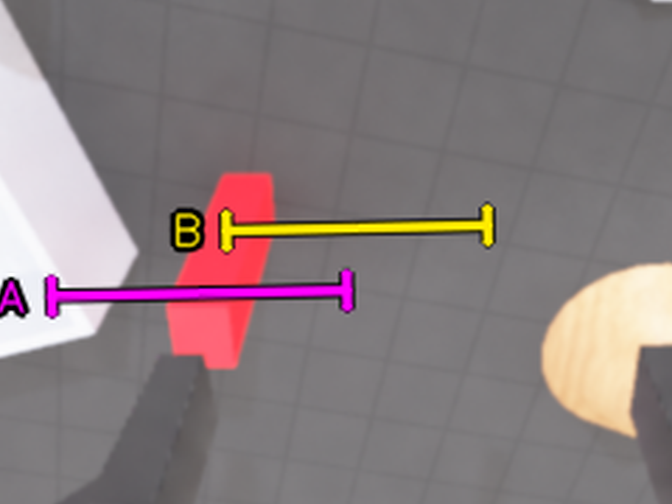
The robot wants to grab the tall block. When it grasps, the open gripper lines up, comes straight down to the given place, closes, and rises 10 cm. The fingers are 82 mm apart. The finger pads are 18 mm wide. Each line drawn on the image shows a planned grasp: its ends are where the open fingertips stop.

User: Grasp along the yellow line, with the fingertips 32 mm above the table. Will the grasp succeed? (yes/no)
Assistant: no
